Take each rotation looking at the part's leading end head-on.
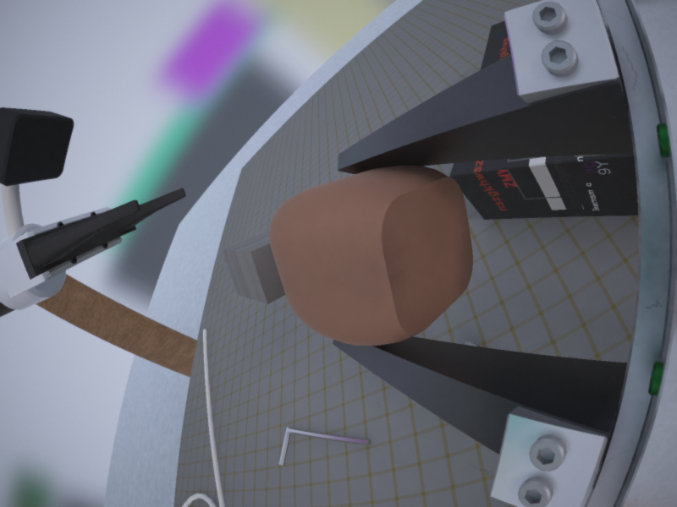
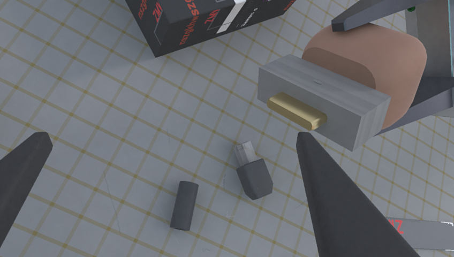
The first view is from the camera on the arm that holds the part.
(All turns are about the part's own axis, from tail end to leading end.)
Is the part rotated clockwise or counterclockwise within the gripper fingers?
clockwise
